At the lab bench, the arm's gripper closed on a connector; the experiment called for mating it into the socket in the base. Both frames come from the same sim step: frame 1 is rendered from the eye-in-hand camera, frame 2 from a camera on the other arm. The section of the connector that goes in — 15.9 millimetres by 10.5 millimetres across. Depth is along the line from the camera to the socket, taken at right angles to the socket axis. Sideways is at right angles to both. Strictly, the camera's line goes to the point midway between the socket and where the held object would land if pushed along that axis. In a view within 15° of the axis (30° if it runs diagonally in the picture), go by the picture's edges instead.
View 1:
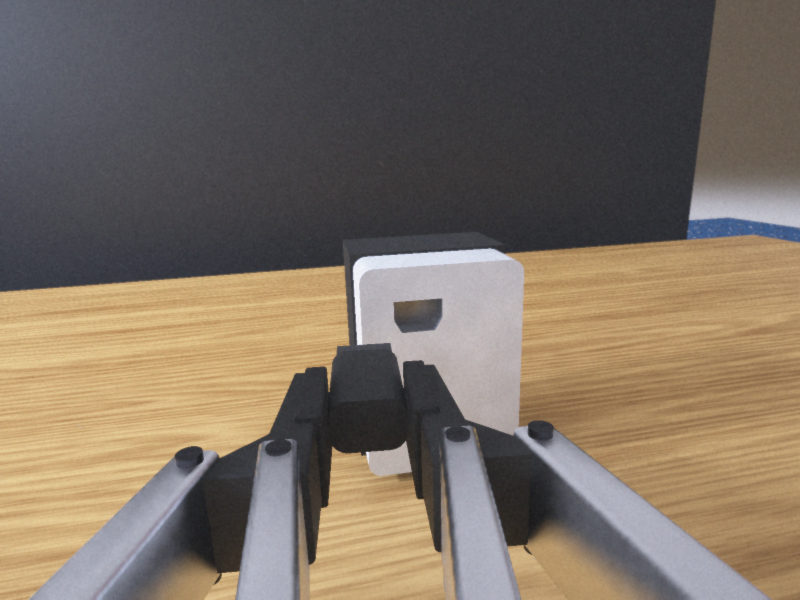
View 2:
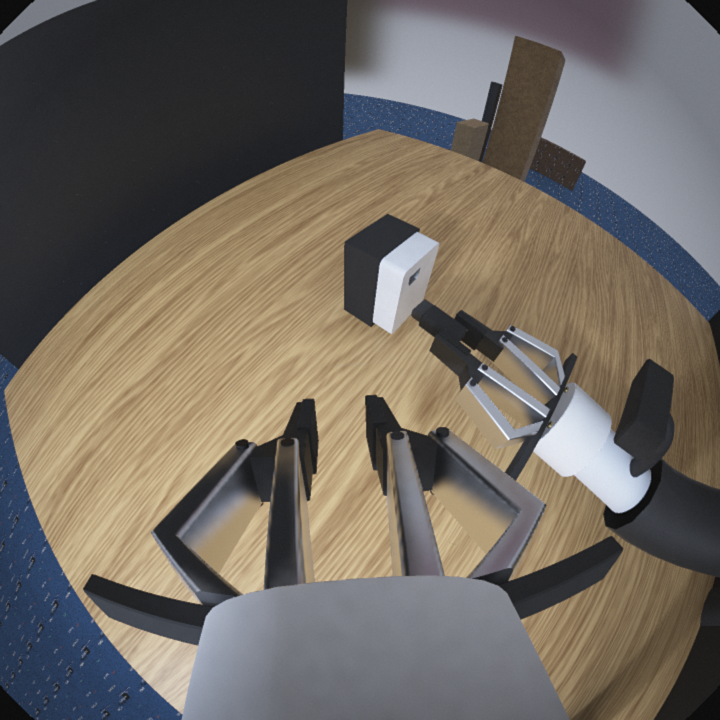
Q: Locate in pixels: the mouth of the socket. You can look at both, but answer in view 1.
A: (418, 316)
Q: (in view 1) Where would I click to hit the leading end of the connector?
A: (364, 360)
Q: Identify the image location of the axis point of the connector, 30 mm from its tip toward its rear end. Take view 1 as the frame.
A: (367, 406)
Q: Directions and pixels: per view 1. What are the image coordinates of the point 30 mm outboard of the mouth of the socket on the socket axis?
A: (440, 347)
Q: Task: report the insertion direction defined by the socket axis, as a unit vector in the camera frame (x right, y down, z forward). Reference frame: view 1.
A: [-0.17, -0.27, 0.95]
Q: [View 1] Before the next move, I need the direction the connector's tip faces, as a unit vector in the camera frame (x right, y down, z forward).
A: [-0.09, -0.27, 0.96]
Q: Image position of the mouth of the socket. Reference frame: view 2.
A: (414, 277)
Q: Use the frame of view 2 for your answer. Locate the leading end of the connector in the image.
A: (417, 308)
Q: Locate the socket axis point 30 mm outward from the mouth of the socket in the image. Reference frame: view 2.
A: (446, 296)
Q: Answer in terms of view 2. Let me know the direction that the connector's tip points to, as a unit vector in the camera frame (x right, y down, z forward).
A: [-0.72, -0.61, 0.33]
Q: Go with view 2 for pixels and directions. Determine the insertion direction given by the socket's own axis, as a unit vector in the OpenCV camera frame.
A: [-0.78, -0.55, 0.29]
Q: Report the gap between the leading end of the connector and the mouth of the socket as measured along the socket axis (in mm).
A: 17.3 mm
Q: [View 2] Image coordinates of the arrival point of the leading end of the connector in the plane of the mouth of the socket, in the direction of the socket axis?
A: (398, 297)
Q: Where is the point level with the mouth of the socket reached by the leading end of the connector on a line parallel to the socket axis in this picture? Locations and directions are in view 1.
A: (359, 340)
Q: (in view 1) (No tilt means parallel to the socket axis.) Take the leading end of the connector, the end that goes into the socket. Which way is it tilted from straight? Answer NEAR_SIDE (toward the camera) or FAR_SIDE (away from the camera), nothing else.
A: FAR_SIDE
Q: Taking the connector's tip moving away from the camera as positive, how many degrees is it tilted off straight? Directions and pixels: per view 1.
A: 2°
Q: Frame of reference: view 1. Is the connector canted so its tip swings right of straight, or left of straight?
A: Right
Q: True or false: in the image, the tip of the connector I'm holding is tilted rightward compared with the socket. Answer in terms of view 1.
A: True
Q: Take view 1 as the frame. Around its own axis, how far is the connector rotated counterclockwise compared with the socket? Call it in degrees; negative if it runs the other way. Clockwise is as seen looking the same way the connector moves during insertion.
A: 0
